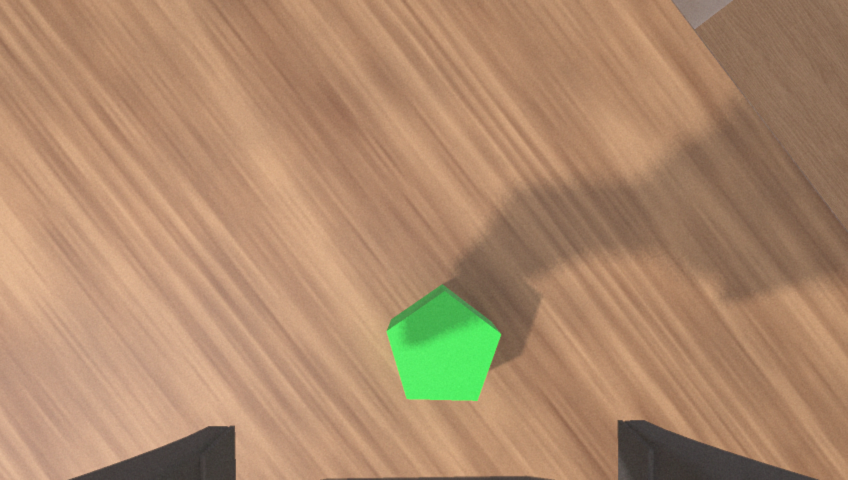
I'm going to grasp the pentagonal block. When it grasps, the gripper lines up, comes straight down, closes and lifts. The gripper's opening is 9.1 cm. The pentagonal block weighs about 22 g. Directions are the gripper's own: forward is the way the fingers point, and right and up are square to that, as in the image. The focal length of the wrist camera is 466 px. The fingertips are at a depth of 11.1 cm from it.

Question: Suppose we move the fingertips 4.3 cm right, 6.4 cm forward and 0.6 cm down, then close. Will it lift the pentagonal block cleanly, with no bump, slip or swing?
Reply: No.
